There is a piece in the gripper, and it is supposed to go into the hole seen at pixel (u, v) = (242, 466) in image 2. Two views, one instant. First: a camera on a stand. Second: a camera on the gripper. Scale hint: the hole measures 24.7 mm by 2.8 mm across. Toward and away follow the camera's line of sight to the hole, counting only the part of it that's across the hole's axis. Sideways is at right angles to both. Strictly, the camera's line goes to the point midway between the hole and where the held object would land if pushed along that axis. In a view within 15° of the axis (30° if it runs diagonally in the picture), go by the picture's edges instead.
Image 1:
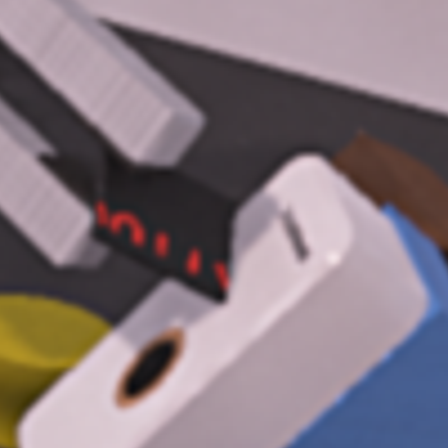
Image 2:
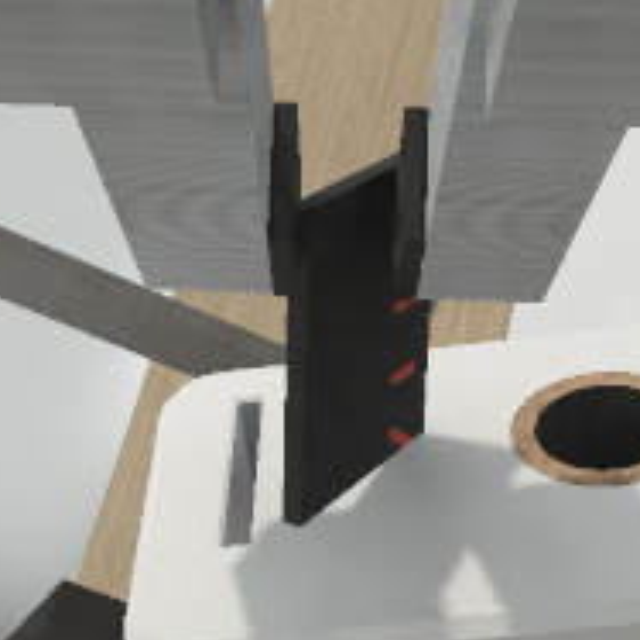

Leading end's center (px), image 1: (230, 254)
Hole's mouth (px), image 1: (293, 233)
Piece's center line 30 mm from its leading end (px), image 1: (107, 189)
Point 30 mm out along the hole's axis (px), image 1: (182, 136)
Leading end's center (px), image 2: (356, 475)
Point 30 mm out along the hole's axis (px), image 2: (190, 218)
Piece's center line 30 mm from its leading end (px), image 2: (367, 192)
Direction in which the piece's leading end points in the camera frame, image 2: [-0.04, 0.92, 0.38]
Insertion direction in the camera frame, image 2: [0.13, 0.85, 0.52]
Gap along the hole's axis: 2.8 mm
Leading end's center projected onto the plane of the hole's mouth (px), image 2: (360, 497)
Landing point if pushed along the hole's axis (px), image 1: (239, 263)
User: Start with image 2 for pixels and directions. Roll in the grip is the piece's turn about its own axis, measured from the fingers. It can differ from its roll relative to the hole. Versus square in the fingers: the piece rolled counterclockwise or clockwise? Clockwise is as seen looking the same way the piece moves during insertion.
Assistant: Clockwise
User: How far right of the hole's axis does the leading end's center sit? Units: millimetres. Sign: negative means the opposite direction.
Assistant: +11.4
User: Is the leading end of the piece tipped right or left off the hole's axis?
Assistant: Left
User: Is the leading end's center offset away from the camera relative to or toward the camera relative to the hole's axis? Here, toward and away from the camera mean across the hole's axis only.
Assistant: Toward
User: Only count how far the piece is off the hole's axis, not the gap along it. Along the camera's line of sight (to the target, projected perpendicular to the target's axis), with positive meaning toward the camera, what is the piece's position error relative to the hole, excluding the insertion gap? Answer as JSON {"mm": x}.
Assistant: {"mm": 9.0}
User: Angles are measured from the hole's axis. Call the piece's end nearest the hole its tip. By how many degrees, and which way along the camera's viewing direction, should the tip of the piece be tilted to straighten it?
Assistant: 8° away from the camera
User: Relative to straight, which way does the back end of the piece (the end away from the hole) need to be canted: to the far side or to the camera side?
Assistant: Camera side
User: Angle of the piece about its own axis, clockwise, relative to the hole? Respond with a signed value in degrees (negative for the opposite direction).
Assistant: +31
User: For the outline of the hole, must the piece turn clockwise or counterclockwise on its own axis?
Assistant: Counterclockwise
